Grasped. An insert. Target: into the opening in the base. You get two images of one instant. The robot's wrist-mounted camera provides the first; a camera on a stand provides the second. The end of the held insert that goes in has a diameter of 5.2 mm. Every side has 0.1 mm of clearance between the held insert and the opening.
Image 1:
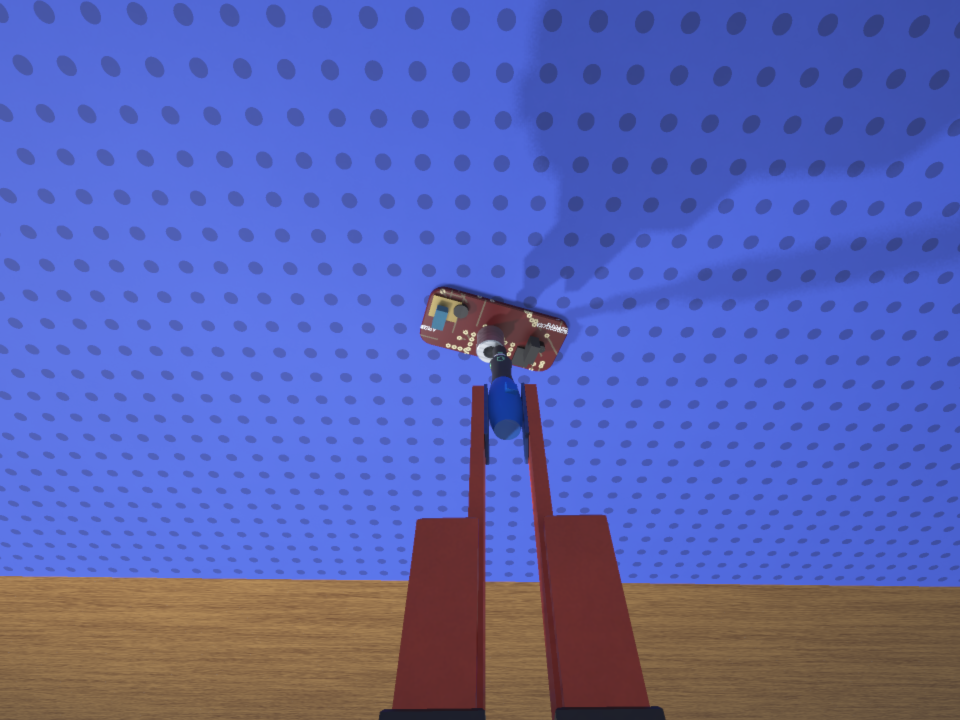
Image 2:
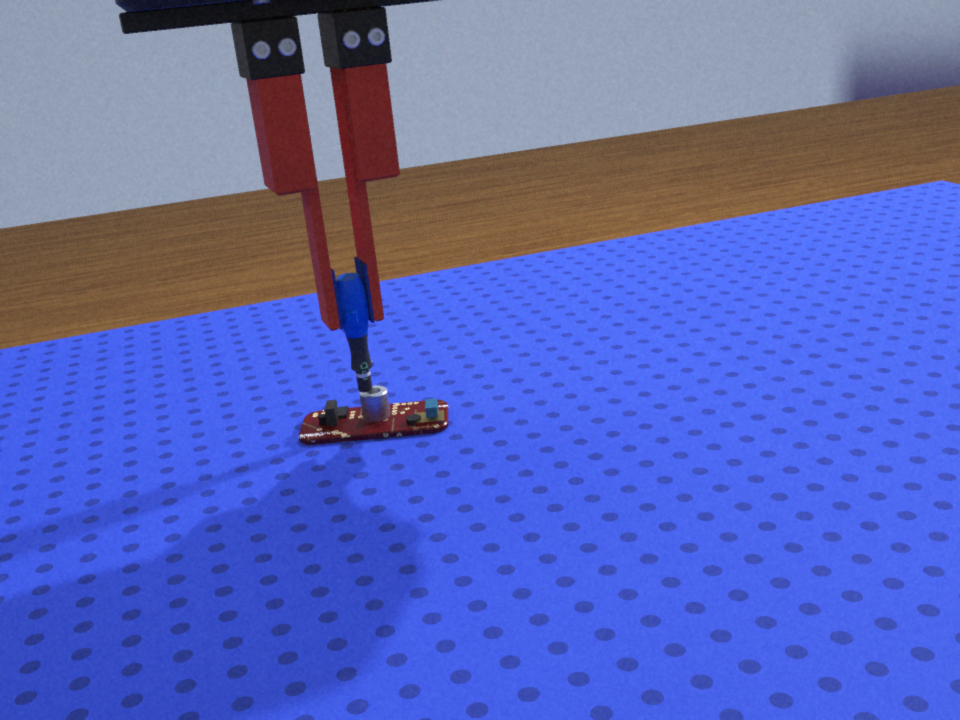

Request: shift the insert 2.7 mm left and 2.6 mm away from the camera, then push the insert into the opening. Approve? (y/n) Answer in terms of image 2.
No. That move goes the wrong way. Swing the insert's rear end 5 deg away from the camera, pivoting on its tip. Move the insert 2.7 mm right and 2.6 mm away from the camera. Then slide it straight in.
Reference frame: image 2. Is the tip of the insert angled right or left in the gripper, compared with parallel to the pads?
Right
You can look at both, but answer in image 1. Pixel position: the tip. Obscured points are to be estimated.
[499, 351]
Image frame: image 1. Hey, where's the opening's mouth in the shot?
[490, 352]
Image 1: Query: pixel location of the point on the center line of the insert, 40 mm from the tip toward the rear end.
[506, 421]
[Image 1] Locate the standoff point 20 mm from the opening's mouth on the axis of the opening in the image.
[491, 387]
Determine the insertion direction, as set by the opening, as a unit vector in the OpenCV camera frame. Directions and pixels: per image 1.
[0.00, -0.58, 0.81]
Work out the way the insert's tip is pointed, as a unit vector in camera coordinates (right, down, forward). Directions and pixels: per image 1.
[-0.02, -0.51, 0.86]
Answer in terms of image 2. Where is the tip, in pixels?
[365, 389]
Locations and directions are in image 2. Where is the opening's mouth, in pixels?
[373, 390]
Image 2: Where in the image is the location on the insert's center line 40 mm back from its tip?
[349, 286]
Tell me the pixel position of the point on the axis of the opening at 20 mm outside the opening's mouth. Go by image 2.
[365, 339]
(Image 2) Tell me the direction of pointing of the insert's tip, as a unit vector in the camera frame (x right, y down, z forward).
[0.09, 0.89, 0.44]
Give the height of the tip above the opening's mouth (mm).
2.2 mm
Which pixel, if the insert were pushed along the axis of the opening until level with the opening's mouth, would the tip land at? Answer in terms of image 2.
[366, 394]
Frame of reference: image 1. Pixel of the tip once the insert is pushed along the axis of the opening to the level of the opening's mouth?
[499, 347]
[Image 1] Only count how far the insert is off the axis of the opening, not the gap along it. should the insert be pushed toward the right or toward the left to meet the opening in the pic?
toward the left
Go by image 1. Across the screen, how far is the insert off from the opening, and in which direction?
3.2 mm to the right
